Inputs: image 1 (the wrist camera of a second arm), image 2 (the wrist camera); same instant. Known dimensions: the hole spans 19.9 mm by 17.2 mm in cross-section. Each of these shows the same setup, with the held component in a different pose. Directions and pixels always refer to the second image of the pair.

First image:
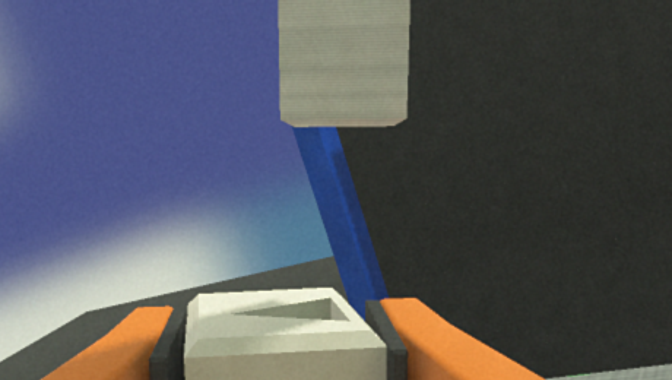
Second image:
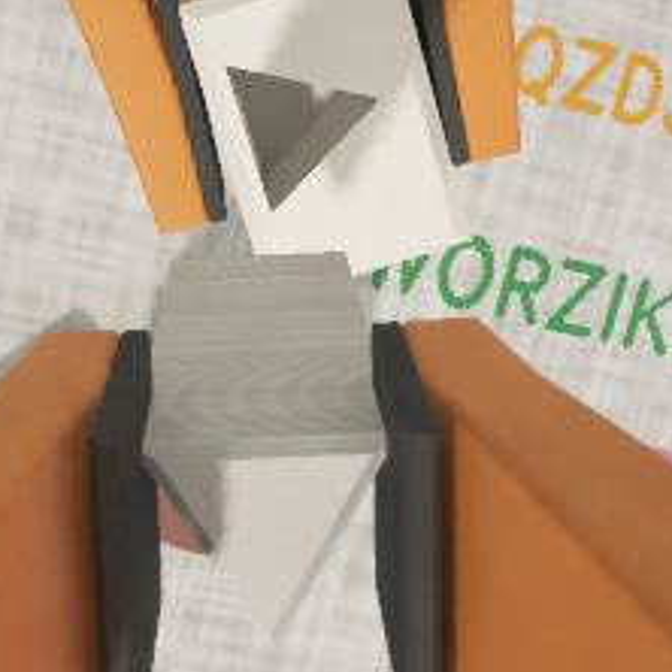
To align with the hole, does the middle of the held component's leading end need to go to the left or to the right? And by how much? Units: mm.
4.9 mm right
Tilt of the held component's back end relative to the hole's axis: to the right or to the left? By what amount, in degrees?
2° left
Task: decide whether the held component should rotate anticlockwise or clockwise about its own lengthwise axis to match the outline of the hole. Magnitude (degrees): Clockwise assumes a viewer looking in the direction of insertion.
15° clockwise

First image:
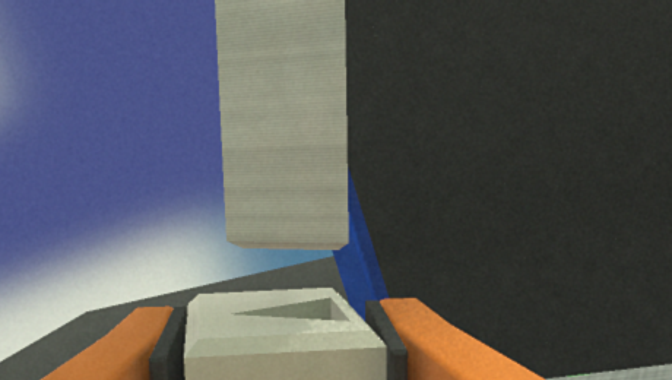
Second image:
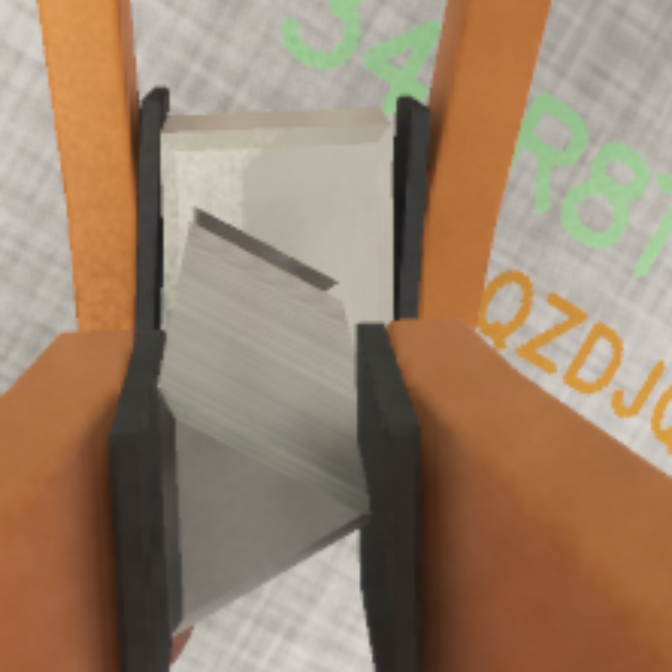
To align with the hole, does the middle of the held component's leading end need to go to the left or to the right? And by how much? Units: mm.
0.0 mm
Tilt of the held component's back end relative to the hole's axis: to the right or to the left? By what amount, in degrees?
0°
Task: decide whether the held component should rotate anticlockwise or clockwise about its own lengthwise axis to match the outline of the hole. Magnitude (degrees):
0°

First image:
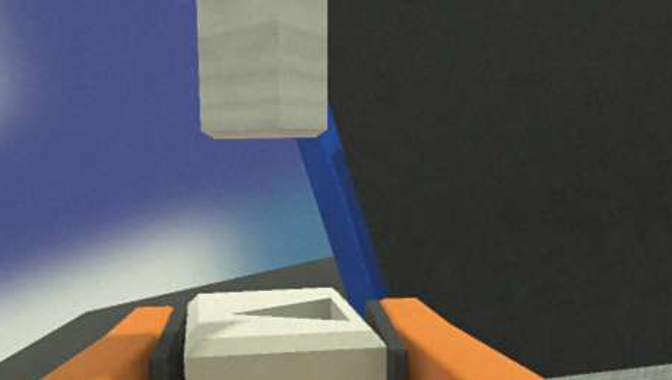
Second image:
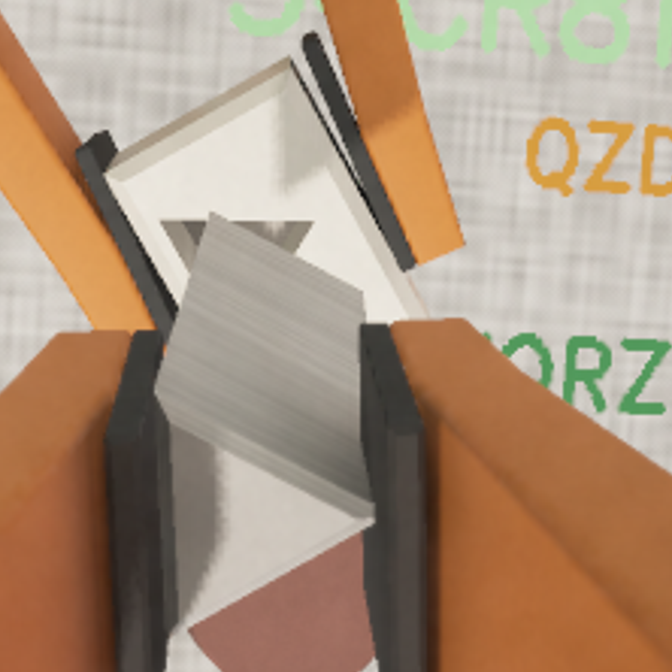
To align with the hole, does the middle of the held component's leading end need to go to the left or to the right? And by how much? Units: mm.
3.7 mm left
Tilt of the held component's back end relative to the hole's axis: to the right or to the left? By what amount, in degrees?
1° left
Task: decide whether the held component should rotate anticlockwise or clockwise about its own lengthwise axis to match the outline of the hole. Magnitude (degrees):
27° anticlockwise

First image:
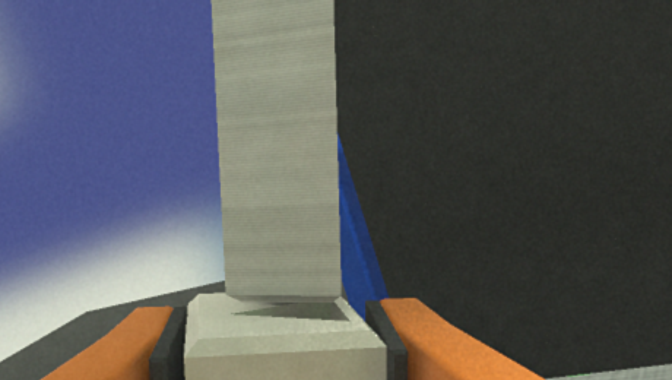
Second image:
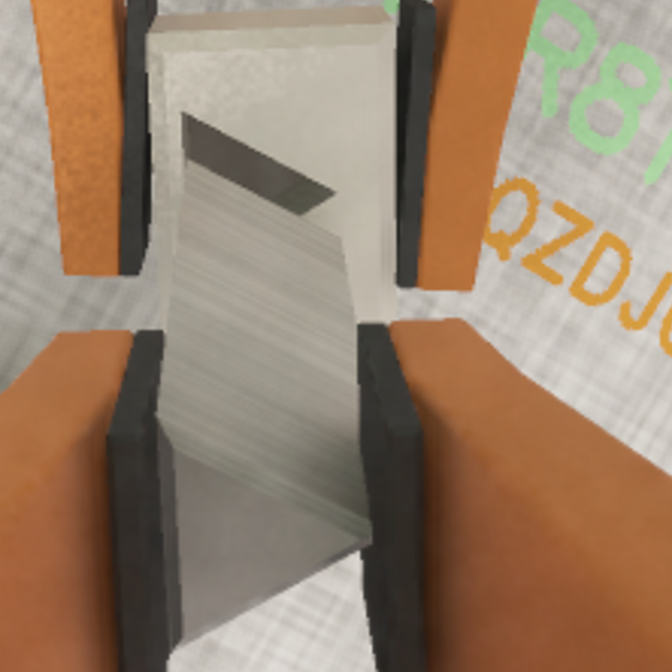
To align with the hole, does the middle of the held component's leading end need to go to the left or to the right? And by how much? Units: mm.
0.6 mm left
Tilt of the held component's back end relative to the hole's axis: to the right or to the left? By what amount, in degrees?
0°
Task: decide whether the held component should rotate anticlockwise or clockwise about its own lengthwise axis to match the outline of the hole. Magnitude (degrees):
0°

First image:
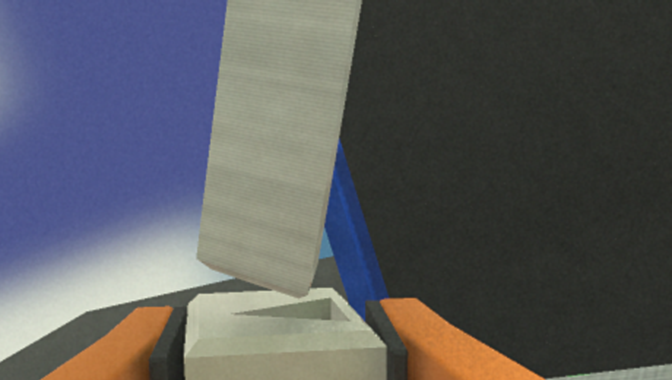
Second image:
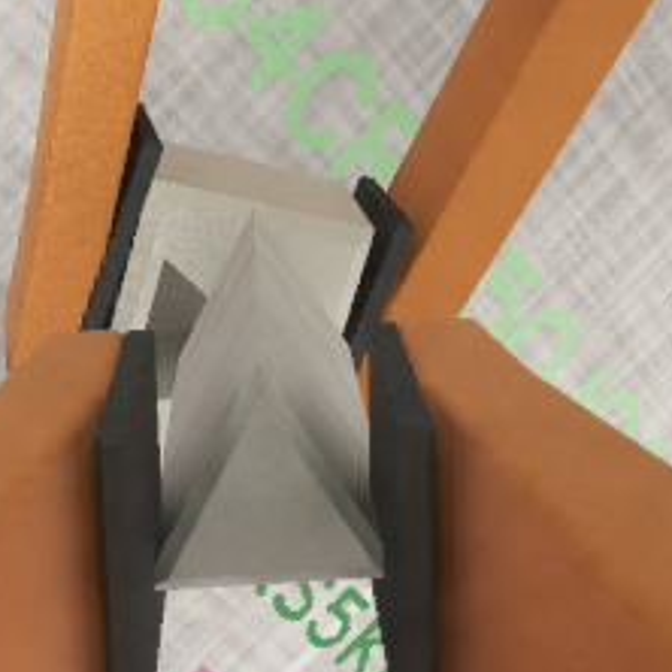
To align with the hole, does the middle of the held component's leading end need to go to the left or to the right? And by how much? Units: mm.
9.5 mm left
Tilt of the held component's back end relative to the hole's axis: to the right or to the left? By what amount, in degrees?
5° left
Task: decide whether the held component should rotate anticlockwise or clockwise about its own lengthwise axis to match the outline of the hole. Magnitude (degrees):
11° anticlockwise

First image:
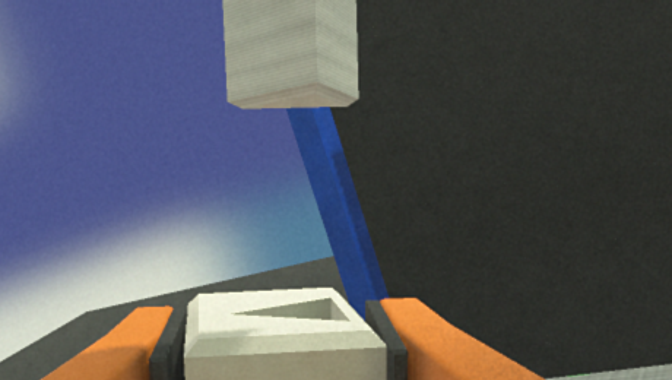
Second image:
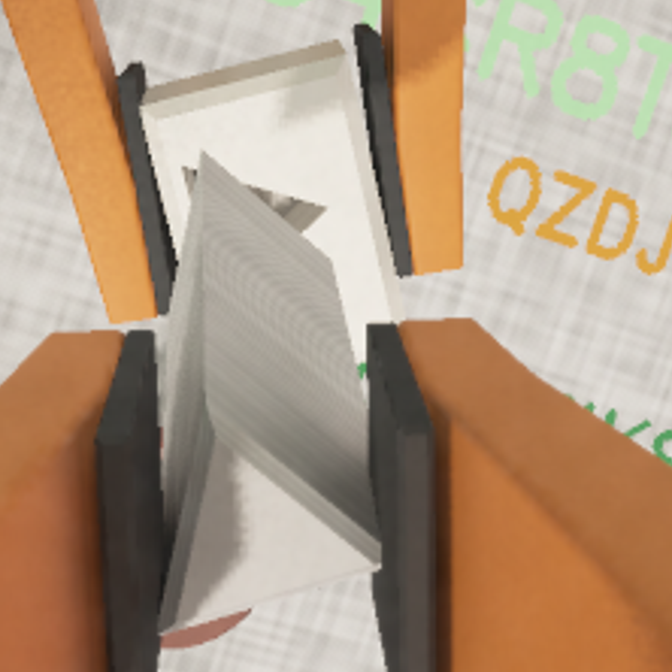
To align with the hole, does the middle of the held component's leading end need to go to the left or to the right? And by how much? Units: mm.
1.3 mm right
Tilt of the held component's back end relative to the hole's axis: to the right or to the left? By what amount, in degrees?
1° right
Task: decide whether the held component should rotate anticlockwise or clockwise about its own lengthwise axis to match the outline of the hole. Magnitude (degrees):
25° anticlockwise
